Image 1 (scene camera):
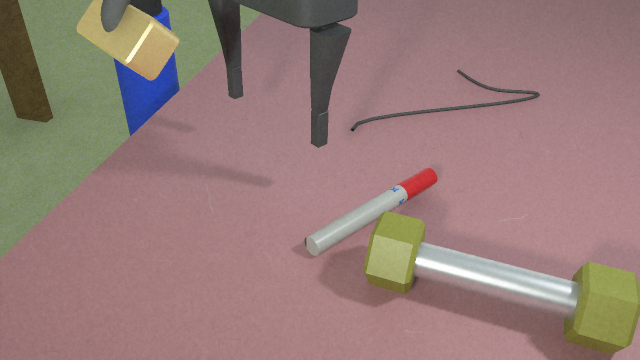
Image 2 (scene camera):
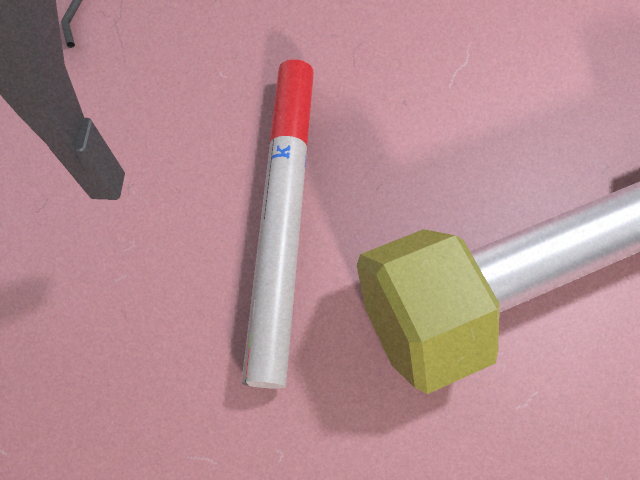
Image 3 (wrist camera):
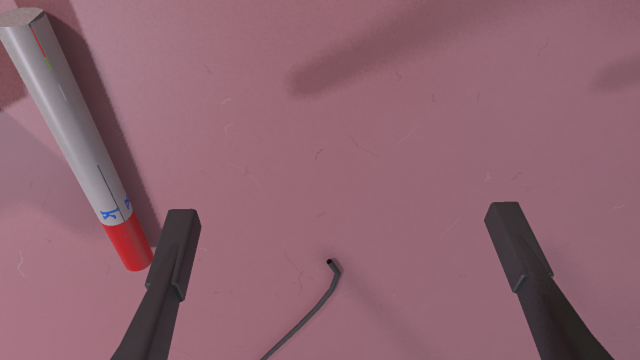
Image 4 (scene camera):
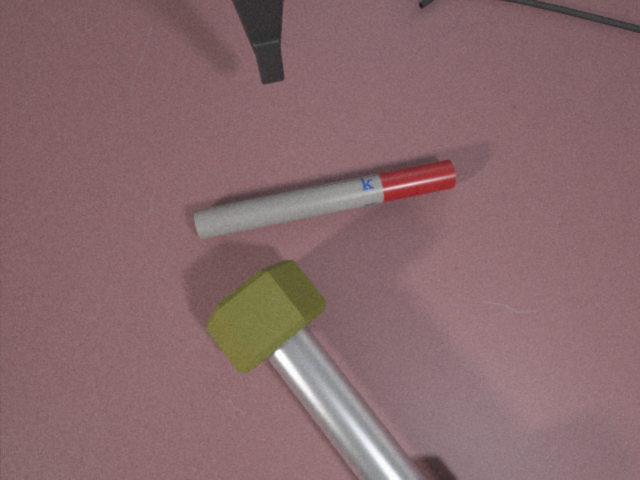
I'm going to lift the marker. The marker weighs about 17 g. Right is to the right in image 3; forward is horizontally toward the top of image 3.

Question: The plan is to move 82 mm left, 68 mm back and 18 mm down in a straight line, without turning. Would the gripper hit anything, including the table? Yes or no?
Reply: No
